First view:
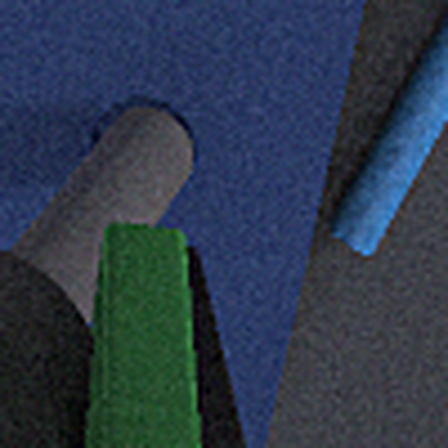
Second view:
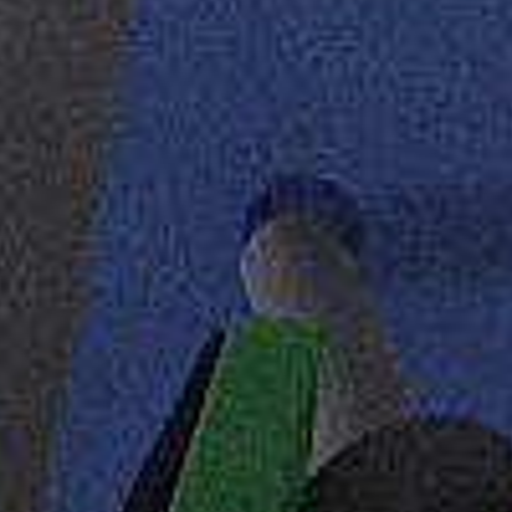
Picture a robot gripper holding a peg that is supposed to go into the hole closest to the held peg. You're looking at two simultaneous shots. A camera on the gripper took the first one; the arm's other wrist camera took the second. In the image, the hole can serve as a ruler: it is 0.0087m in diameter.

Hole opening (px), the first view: (138, 149)
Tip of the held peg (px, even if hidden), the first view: (152, 147)
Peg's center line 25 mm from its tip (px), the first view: (36, 302)
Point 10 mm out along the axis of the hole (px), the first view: (140, 215)
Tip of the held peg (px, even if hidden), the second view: (290, 255)
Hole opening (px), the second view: (308, 233)
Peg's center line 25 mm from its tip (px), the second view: (375, 463)
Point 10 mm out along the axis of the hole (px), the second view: (288, 305)
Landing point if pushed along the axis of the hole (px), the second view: (292, 245)
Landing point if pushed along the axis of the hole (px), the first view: (152, 138)
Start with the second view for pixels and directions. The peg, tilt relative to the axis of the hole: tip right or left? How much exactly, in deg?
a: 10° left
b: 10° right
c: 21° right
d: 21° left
d
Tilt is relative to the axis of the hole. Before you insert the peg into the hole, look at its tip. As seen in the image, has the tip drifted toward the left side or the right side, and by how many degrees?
The left side, 21 degrees
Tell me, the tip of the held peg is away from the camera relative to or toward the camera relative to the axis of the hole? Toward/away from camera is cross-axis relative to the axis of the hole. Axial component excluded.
Away
